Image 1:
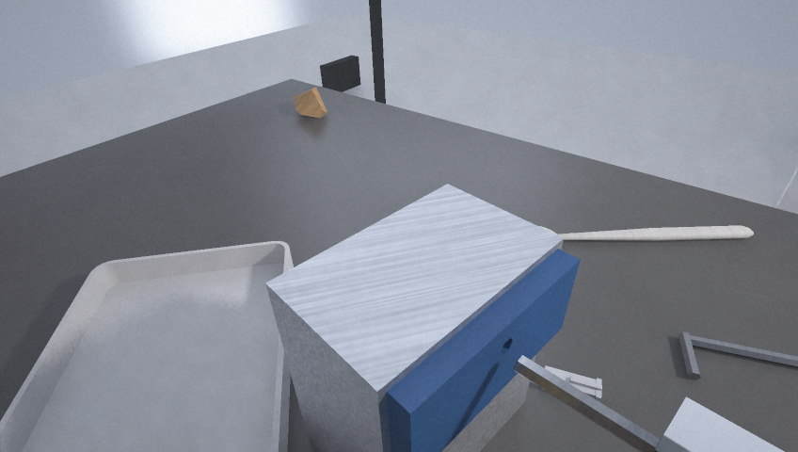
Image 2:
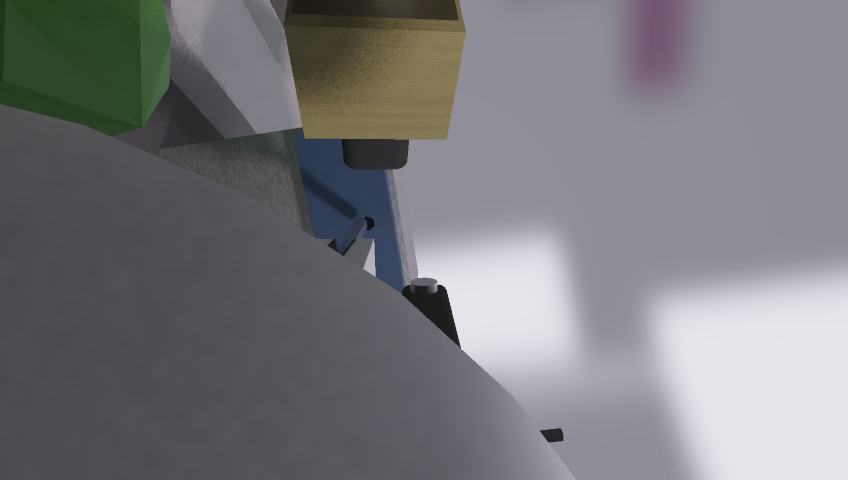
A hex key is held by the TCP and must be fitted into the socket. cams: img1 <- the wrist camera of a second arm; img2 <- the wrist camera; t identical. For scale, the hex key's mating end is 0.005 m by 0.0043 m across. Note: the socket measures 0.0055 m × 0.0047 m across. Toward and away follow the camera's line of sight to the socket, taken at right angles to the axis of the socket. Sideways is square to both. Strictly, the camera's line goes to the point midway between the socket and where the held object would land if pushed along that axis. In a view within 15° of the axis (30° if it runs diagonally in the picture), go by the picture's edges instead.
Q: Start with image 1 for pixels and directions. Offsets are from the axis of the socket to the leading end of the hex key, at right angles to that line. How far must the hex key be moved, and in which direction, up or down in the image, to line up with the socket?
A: 1.8 mm up

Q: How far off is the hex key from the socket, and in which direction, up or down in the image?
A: 1.8 mm down

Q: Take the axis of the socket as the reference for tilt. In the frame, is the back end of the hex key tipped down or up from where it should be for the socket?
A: up

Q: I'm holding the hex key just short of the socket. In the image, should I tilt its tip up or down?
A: Up

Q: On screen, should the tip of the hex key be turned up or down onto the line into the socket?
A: up

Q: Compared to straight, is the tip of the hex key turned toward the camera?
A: Yes
